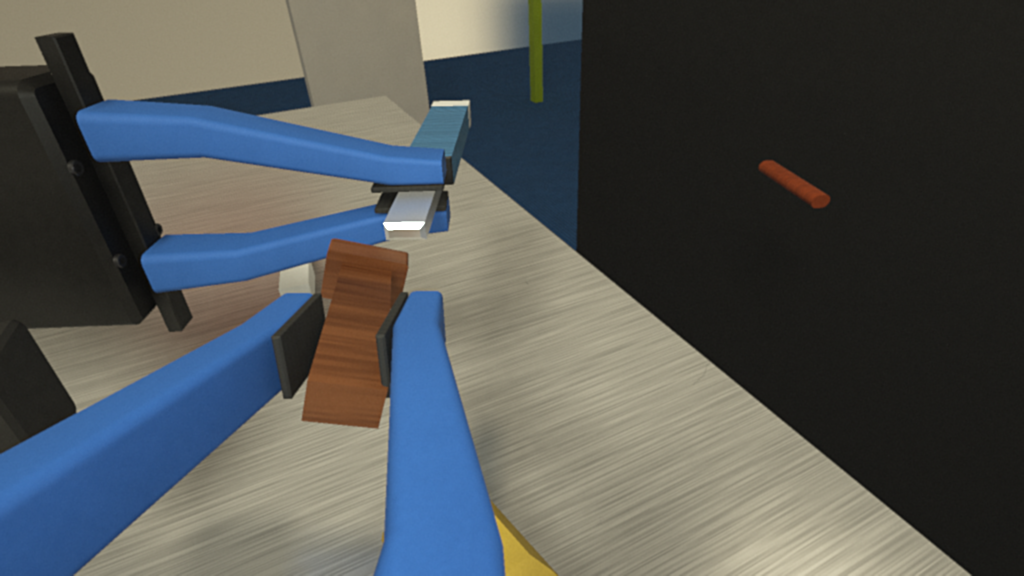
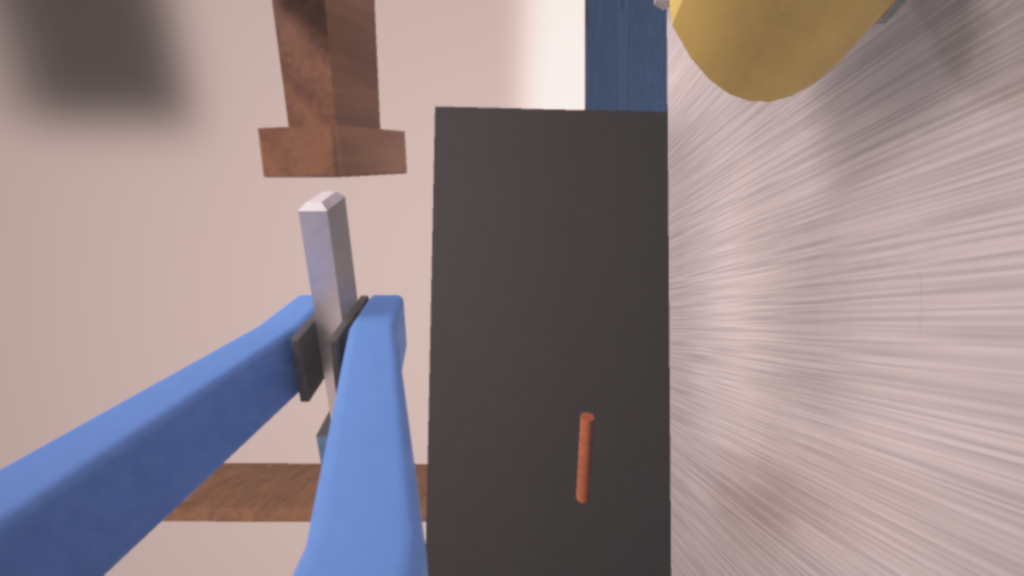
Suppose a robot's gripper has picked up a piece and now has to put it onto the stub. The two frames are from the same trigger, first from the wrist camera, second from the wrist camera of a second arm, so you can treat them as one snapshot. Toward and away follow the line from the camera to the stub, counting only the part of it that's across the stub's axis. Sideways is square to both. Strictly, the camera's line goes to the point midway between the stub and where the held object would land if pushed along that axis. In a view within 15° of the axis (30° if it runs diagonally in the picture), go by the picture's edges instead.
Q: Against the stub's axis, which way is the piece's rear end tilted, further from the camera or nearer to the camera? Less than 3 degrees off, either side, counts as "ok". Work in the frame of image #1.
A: nearer
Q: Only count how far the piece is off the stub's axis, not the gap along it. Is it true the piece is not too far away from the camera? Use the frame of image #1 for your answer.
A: No
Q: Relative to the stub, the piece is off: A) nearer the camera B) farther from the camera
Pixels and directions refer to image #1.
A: B
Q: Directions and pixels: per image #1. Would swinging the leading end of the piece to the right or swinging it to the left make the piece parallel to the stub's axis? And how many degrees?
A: right, 7.7 degrees
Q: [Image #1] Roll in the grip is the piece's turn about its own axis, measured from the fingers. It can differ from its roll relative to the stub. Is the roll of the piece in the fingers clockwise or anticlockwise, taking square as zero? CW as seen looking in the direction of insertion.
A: clockwise
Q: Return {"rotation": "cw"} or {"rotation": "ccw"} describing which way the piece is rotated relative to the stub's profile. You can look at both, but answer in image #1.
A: {"rotation": "cw"}
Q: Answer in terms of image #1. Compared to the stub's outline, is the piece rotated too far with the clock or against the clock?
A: with
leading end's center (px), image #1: (366, 267)
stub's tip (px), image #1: (404, 233)
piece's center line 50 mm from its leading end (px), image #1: (349, 374)
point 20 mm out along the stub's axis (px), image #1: (391, 266)
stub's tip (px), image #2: (321, 196)
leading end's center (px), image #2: (340, 175)
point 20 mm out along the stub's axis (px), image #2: (307, 95)
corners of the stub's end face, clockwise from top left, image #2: (306, 202), (322, 191), (335, 191), (321, 202)
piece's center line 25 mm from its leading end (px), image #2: (328, 29)
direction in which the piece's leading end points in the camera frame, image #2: [0.01, 0.97, 0.23]
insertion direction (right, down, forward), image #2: [0.00, 0.92, 0.39]
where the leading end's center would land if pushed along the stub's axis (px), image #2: (345, 210)
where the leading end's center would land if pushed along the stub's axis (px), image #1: (371, 257)
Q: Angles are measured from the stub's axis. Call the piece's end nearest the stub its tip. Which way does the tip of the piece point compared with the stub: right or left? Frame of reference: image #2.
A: Left
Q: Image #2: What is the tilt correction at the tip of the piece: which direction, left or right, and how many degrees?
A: Right, 2.2°
